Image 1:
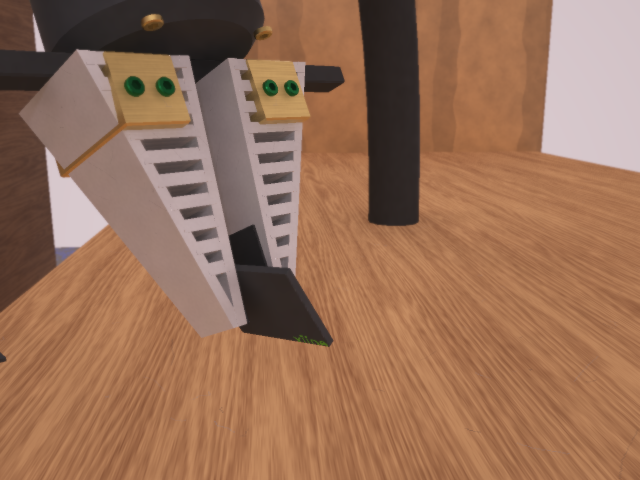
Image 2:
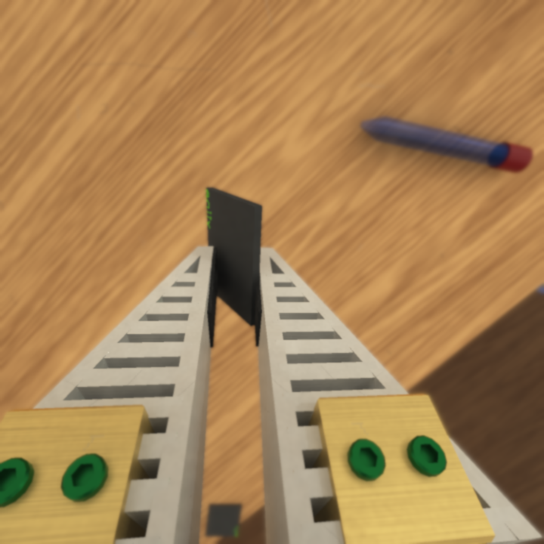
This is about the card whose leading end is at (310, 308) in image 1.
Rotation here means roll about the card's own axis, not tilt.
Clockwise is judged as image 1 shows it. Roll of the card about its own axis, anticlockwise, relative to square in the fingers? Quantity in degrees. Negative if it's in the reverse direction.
31
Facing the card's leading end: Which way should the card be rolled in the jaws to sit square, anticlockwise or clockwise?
Clockwise
